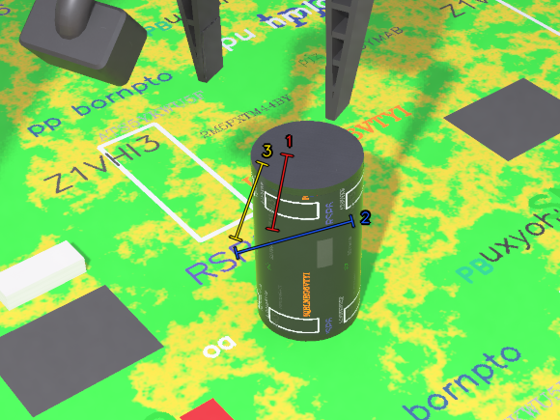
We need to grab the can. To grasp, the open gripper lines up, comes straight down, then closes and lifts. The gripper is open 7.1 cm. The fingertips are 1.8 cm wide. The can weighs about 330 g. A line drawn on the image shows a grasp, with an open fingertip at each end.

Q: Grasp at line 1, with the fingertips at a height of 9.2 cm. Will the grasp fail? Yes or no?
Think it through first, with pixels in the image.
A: Open fingertips: (272, 229) and (287, 155)
Way in: clear.
The fingers overlap it by 3.0 cm from their tips.
Width at the pads: 6.3 cm
Once gripped, the pads press on it about 15° from head-on.
Weight: about 330 g
Center of mass: (308, 232), 1.7 cm horizontally from the middle of where it's gripped
The pads can hold that.
Answer: No
